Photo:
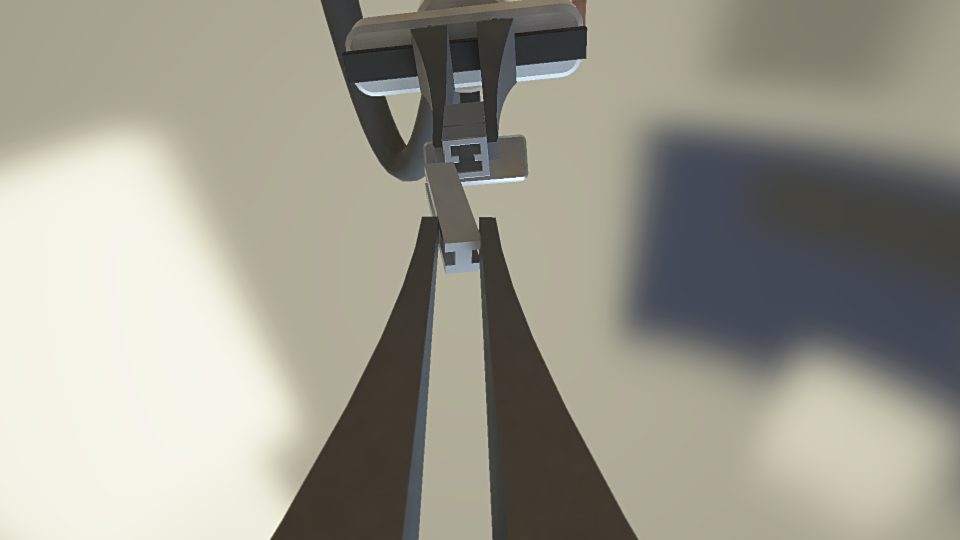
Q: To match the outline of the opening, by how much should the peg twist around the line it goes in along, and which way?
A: Anticlockwise, 7.4°.
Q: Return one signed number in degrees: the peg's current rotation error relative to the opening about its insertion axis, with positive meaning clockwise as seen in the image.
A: 7.4
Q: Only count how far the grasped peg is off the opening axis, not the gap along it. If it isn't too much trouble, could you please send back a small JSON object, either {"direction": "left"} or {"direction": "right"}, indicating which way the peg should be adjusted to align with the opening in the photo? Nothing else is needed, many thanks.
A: {"direction": "right"}
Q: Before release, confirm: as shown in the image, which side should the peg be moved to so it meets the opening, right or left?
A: Right
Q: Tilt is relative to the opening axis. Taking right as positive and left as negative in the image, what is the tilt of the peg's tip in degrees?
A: -9.9°
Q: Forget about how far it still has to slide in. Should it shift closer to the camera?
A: No
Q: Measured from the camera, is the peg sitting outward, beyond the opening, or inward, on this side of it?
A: Inward
